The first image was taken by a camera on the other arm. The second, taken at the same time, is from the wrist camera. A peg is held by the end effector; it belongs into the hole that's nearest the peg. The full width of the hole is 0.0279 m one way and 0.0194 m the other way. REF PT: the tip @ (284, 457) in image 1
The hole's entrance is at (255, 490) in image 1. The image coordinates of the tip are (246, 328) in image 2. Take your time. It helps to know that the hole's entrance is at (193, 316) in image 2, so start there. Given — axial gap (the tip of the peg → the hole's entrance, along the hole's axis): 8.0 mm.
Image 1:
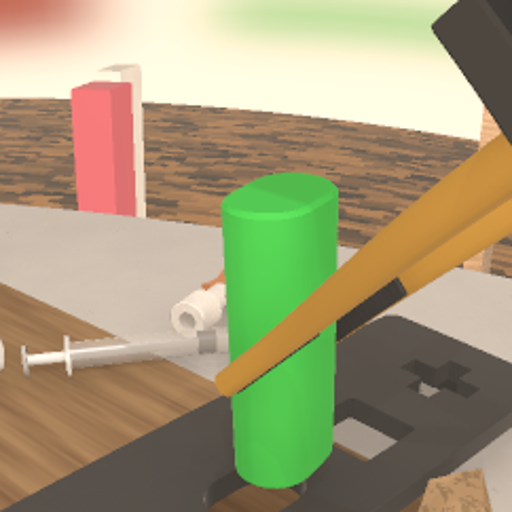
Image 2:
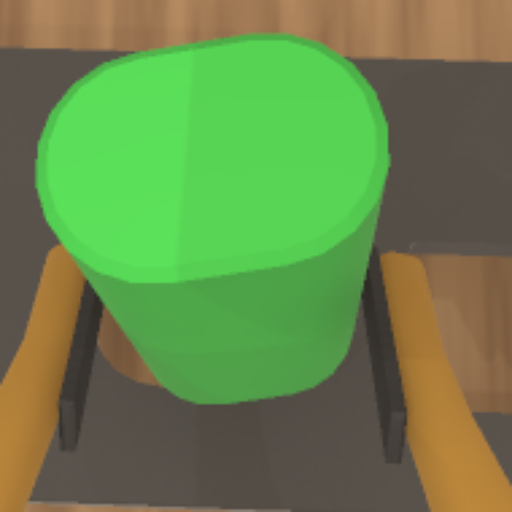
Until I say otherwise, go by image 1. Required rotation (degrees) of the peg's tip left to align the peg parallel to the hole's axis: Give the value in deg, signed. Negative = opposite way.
+2.8
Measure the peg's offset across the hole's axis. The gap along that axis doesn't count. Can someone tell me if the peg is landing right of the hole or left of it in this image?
It's landing right of it.
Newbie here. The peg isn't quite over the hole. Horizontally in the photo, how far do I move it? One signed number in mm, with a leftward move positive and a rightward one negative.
+6.9 mm
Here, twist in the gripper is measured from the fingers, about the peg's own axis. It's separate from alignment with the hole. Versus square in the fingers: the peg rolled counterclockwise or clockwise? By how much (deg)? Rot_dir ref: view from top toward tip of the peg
10.2° counterclockwise
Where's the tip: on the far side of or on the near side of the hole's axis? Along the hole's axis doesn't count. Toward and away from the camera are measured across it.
far side
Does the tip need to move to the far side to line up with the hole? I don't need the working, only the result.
no
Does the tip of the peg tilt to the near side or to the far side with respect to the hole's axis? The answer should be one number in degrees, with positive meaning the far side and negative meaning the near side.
+2.5
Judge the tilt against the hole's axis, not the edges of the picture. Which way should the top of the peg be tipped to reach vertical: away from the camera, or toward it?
away
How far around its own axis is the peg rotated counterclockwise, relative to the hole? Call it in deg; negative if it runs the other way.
+10.2
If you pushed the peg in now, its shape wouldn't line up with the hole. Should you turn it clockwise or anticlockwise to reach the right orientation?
Turn it clockwise.
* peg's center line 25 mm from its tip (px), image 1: (283, 370)
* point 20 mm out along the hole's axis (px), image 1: (257, 422)
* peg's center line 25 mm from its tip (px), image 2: (237, 283)
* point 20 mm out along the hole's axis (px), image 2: (190, 283)
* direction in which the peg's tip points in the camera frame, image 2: [0.08, 0.23, 0.97]
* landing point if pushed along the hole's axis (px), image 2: (245, 339)
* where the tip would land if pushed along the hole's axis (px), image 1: (283, 483)
